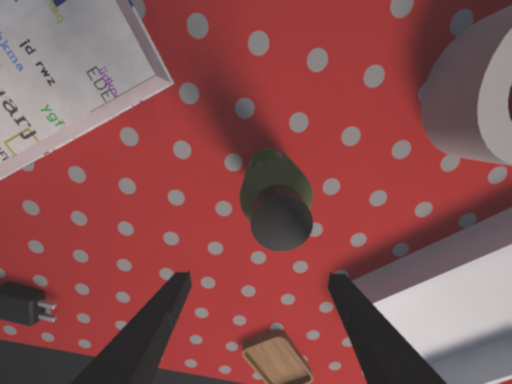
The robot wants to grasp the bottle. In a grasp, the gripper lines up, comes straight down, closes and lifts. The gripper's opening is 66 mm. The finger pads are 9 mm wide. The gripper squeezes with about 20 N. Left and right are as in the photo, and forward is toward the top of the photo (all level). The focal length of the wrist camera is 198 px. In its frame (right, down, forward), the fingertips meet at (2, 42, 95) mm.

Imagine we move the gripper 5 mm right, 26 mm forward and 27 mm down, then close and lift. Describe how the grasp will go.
It's held firmly, and lifts cleanly.

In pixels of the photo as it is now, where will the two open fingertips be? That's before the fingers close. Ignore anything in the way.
(210, 207) and (327, 207)
